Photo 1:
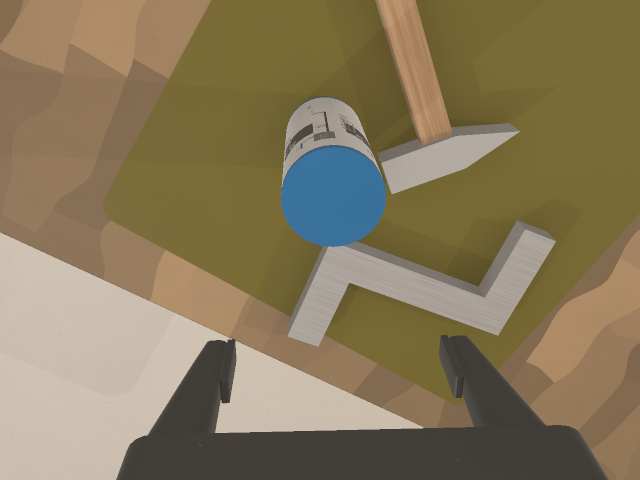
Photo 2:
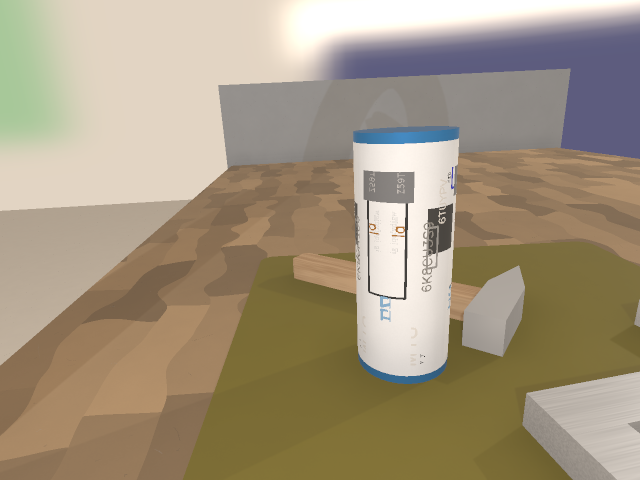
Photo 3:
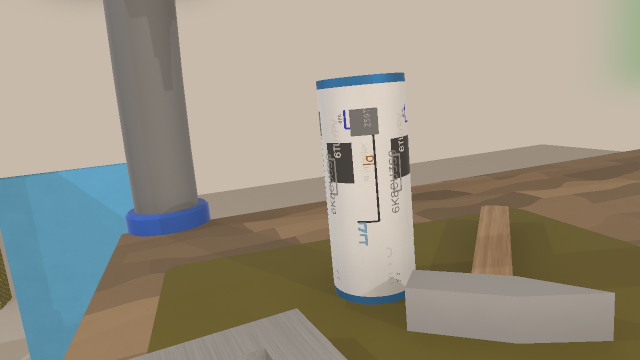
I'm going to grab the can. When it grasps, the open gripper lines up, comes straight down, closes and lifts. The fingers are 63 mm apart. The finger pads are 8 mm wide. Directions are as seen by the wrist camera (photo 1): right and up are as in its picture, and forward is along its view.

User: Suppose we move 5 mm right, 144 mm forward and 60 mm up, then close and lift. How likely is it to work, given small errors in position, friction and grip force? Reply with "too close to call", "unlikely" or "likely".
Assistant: too close to call
